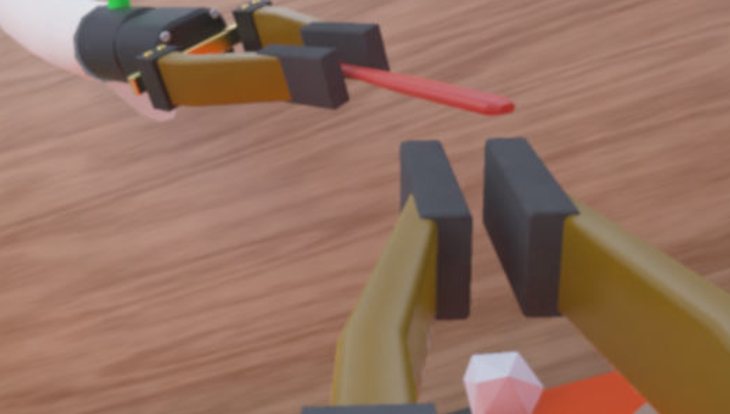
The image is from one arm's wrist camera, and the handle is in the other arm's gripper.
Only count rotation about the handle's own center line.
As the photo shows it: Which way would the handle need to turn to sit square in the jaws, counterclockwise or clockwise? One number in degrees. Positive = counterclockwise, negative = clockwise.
+19
